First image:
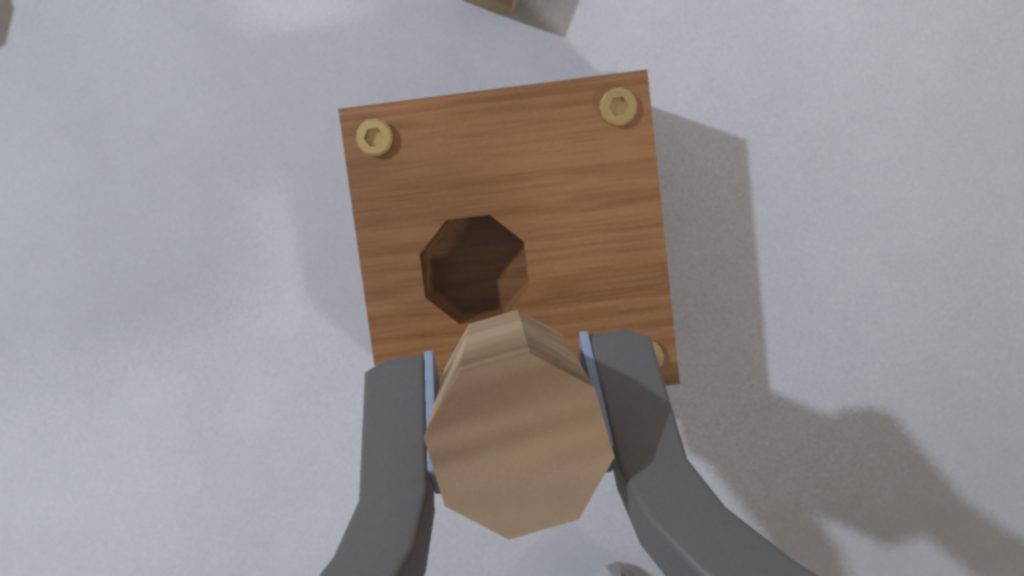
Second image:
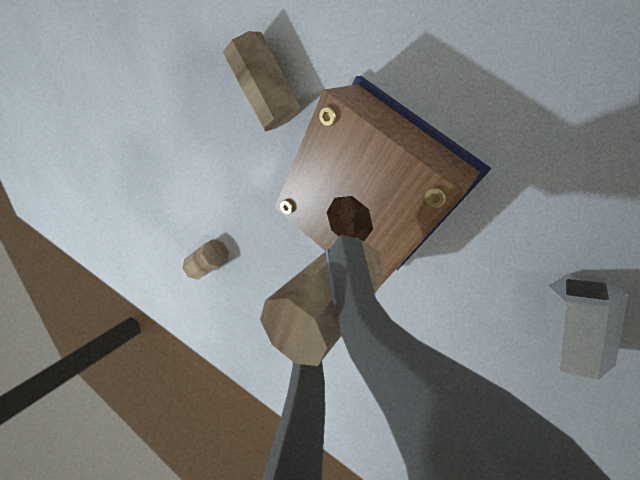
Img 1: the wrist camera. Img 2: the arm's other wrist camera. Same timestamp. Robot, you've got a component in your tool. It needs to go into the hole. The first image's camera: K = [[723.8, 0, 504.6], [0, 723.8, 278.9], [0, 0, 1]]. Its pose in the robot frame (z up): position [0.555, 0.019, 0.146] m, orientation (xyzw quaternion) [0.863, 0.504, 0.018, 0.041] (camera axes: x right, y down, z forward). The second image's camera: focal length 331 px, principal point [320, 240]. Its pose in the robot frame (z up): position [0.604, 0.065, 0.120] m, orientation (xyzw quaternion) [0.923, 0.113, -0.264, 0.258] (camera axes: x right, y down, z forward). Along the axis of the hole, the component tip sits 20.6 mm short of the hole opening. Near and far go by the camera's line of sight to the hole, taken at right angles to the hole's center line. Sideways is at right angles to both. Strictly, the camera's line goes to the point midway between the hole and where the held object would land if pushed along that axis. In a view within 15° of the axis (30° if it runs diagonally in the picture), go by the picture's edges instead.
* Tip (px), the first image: [510, 374]
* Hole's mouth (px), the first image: [474, 269]
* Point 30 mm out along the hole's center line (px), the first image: [461, 288]
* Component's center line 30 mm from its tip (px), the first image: [518, 440]
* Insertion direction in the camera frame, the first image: [0.01, -0.09, 1.00]
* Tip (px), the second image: [357, 265]
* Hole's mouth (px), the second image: [349, 220]
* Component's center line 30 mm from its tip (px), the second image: [296, 327]
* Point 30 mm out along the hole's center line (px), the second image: [298, 259]
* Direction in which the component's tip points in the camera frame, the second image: [0.53, -0.40, 0.75]
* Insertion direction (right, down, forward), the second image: [0.55, -0.42, 0.73]
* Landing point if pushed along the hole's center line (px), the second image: [385, 236]
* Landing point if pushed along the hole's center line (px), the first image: [510, 347]
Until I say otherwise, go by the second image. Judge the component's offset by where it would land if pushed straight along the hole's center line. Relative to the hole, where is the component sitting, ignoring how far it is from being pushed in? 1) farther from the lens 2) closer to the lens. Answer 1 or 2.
2
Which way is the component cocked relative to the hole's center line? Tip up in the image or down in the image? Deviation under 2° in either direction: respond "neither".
neither
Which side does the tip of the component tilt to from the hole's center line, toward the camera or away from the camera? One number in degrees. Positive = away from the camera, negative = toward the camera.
+1.7
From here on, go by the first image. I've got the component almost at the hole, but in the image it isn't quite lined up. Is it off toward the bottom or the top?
bottom
